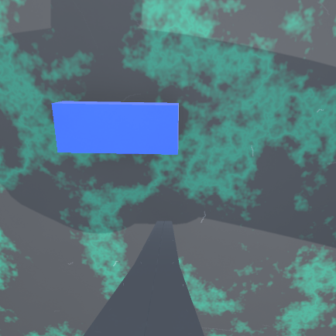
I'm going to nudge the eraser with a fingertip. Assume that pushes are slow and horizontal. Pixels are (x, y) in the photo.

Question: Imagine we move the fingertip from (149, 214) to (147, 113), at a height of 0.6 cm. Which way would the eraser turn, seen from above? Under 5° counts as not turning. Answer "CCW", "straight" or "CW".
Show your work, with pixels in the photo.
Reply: In the photo, it goes mostly up.
The center of mass is at (119, 127).
The push's line passes right of the center of mass.
Pushing up, right of the center of mass, turns it counterclockwise.
Answer: CCW
